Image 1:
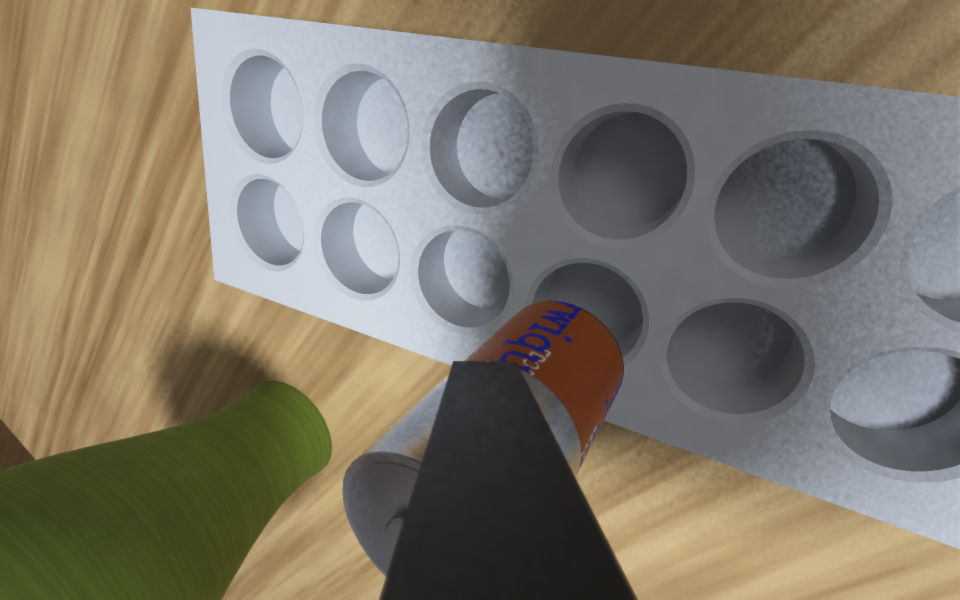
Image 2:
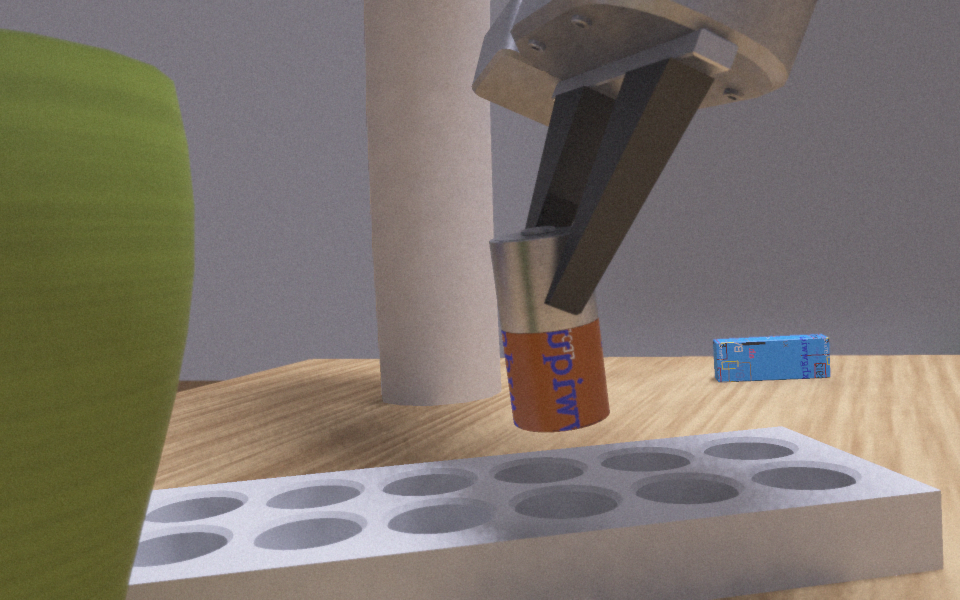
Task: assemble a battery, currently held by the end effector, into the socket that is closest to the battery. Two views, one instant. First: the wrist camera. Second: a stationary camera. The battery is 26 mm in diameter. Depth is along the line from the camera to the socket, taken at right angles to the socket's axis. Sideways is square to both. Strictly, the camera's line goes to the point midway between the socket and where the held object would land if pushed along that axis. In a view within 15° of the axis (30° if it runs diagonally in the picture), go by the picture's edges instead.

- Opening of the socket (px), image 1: (583, 318)
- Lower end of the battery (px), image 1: (560, 358)
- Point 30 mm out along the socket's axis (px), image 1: (549, 372)
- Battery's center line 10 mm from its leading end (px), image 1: (542, 382)
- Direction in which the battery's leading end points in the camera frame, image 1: [0.48, -0.36, 0.80]
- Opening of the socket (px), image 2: (565, 500)
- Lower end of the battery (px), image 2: (561, 417)
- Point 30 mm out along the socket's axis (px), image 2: (558, 391)
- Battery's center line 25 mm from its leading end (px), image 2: (550, 326)
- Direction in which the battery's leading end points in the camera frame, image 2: [0.14, 0.98, 0.15]
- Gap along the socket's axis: 23 mm
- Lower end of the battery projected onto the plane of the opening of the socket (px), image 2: (566, 500)
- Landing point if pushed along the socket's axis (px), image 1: (584, 319)

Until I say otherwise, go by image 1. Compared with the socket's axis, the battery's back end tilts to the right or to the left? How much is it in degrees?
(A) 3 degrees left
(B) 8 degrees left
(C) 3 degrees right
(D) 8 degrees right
A

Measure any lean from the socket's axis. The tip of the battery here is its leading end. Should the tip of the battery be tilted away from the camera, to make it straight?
Yes

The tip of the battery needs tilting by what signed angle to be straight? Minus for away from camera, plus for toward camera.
-6°
